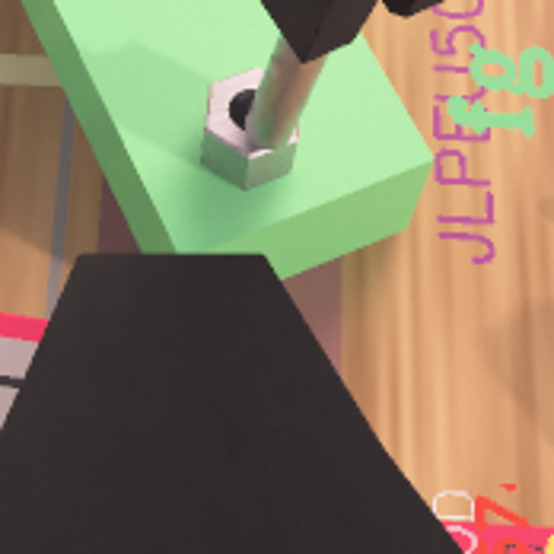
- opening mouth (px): (253, 110)
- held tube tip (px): (268, 127)
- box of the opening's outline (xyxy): [228, 88, 278, 132]
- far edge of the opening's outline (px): (257, 88)
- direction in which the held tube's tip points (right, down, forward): [-0.12, 0.42, 0.90]
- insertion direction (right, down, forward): [-0.01, 0.43, 0.90]
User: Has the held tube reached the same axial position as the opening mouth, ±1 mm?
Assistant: yes
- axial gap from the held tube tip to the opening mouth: 0.05 cm
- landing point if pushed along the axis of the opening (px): (268, 129)
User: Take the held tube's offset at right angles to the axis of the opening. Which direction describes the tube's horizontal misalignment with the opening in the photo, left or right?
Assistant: Right
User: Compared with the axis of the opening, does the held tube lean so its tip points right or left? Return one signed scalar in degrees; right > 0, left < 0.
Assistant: -7
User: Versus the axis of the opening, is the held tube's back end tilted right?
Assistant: yes
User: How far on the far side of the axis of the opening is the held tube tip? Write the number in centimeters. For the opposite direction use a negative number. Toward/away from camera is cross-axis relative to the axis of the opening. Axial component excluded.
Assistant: -0.24
